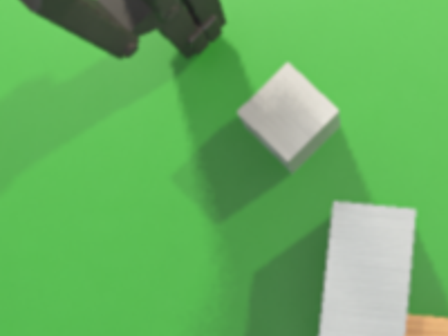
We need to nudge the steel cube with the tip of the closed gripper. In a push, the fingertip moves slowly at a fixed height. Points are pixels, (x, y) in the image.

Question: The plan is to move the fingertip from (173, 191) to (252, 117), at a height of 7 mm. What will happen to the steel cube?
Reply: It slides, and turns clockwise by about 25° (seen from above).
